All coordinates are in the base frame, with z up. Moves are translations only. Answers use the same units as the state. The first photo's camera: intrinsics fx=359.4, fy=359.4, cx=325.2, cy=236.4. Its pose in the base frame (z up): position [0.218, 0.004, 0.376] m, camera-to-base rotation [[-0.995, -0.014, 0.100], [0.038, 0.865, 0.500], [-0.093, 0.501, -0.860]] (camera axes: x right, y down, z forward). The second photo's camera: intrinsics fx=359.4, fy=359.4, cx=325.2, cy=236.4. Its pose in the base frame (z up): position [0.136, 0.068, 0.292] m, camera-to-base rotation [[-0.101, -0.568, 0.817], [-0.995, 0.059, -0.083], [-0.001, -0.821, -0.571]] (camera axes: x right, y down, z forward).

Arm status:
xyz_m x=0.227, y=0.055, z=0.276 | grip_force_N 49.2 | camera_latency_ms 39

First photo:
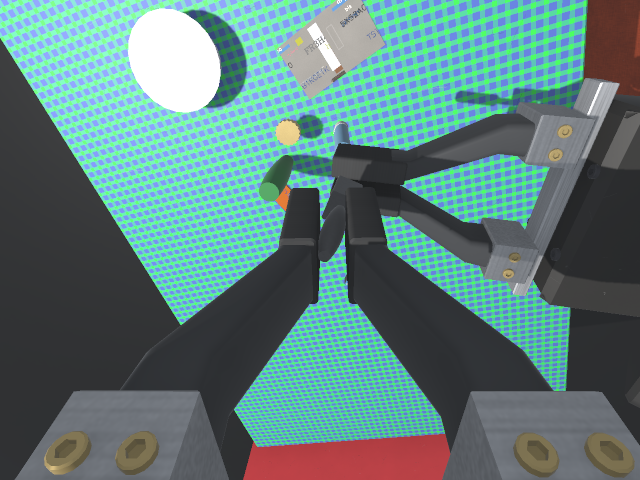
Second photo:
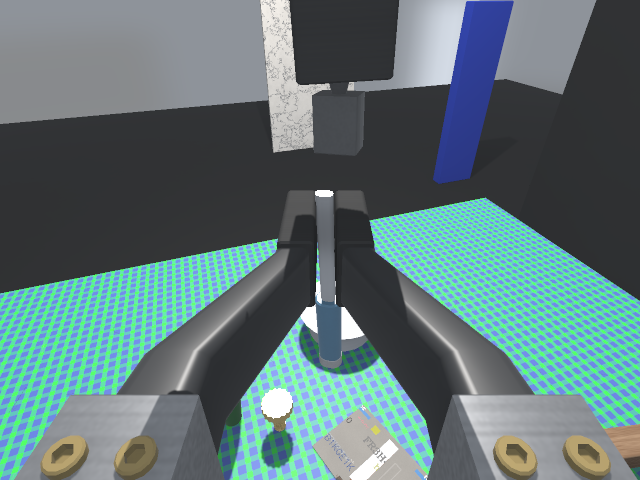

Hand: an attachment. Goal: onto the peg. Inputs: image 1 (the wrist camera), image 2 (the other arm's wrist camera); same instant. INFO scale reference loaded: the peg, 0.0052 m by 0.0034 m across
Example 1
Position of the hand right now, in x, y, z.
x=0.227, y=0.055, z=0.276
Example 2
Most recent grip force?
49.2 N
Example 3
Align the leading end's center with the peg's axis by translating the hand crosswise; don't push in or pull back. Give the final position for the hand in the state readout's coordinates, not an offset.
x=0.226, y=0.059, z=0.276
